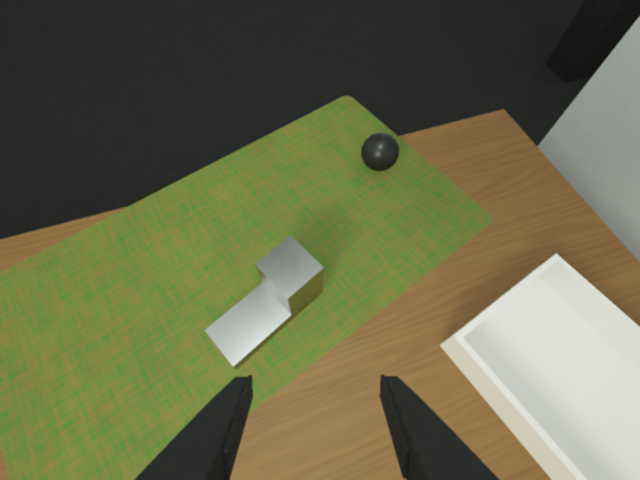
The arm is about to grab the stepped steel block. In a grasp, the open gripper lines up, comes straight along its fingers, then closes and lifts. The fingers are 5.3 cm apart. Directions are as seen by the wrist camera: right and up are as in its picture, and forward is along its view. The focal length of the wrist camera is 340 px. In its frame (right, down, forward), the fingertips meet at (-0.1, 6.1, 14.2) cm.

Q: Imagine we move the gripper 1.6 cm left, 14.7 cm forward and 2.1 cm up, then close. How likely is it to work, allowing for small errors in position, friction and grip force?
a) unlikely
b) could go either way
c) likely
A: a
